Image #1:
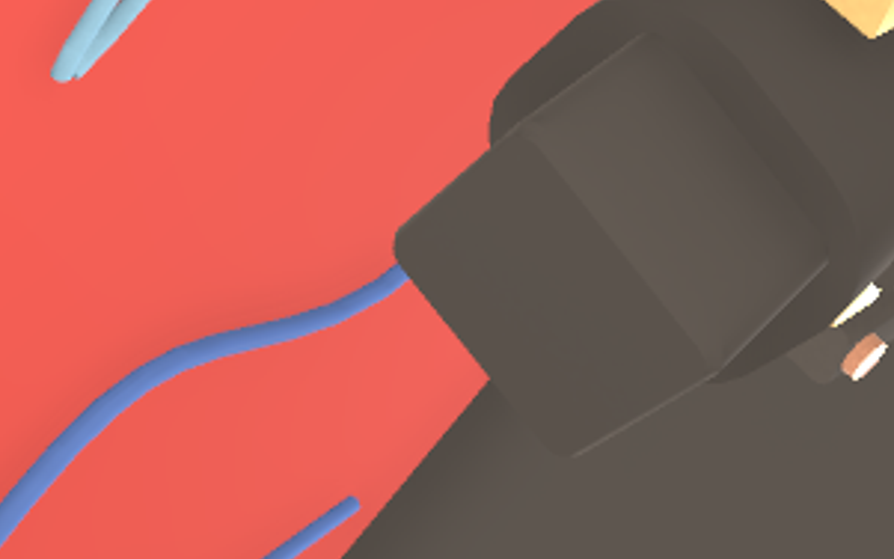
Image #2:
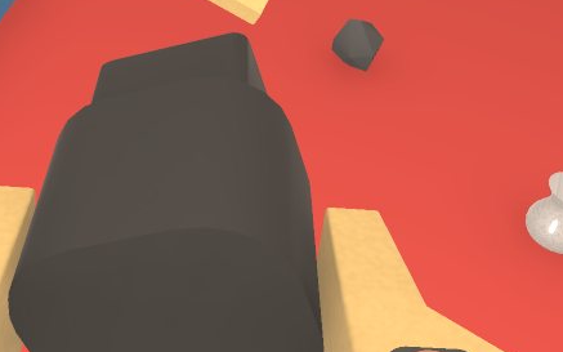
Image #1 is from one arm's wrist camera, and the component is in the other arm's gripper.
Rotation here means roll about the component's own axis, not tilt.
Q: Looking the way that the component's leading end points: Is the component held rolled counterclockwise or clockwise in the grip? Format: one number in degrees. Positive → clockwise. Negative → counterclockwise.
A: -22
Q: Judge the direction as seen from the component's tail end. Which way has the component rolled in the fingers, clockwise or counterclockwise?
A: Counterclockwise
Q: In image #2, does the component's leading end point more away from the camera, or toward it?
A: Away
